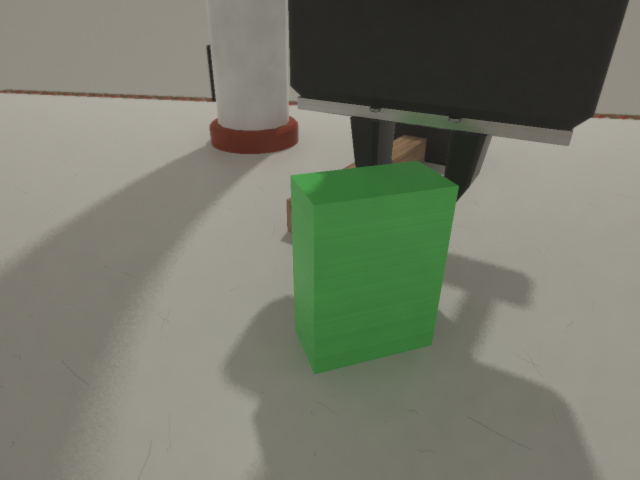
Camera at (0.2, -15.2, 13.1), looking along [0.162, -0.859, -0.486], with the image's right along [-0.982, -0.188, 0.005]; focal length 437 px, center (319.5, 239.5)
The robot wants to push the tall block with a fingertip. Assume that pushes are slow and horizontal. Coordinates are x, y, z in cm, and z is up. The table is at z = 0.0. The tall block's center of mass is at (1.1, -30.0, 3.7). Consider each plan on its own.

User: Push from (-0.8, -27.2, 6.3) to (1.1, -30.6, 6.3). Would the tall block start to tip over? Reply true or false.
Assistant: true

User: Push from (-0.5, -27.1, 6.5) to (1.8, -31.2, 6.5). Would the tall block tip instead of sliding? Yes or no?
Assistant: Yes

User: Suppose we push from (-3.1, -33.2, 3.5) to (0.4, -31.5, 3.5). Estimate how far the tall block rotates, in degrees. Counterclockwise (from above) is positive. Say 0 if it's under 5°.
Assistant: 39

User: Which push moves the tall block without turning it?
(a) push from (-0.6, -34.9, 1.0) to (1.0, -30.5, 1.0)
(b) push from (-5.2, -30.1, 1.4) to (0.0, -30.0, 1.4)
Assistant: (b)
